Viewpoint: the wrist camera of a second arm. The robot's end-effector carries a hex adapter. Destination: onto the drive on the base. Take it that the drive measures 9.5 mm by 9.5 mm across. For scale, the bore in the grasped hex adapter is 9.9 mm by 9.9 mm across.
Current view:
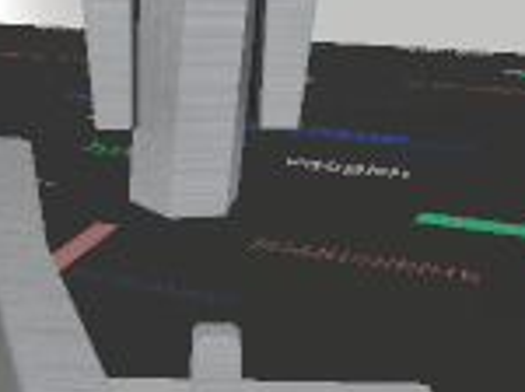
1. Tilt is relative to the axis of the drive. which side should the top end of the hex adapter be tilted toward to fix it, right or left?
left
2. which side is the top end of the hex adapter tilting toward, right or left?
right
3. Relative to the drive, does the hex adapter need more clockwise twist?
Yes.
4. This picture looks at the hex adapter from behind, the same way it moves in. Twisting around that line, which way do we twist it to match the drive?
Clockwise.
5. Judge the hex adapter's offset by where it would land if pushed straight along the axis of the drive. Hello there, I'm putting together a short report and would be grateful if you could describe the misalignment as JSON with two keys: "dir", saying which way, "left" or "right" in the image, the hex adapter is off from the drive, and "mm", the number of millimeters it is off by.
{"dir": "left", "mm": 7.1}
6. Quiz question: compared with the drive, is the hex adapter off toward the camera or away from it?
Away from it
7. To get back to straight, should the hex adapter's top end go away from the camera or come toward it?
Away
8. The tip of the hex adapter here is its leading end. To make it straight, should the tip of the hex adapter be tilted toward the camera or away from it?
The tip should be tilted 3° toward the camera.
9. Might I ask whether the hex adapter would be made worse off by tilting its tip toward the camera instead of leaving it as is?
No
